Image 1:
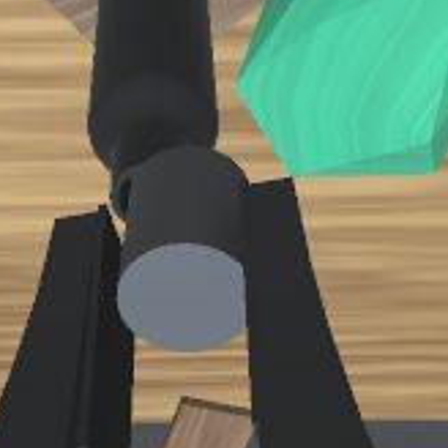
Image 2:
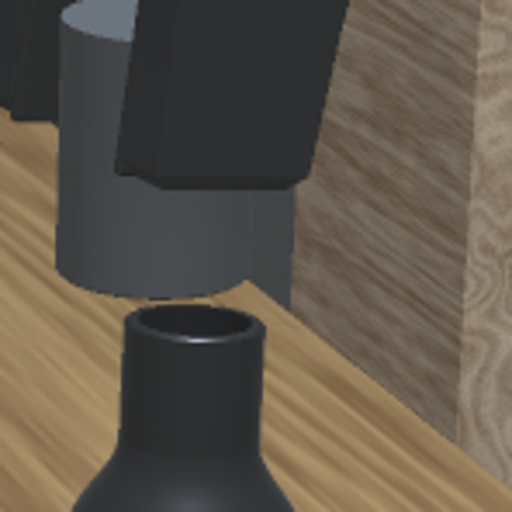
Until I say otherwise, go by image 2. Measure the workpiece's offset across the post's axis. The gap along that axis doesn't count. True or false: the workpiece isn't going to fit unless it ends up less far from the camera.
True

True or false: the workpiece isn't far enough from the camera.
False

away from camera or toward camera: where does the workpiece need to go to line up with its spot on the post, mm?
toward camera, 4.0 mm

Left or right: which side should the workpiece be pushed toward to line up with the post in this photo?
right

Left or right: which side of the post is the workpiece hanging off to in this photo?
left

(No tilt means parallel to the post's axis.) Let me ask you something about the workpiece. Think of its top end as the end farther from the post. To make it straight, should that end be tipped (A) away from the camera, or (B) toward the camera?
A

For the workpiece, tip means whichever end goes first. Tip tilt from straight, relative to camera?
3° away from the camera.

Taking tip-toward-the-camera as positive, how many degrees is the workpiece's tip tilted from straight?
-3 degrees
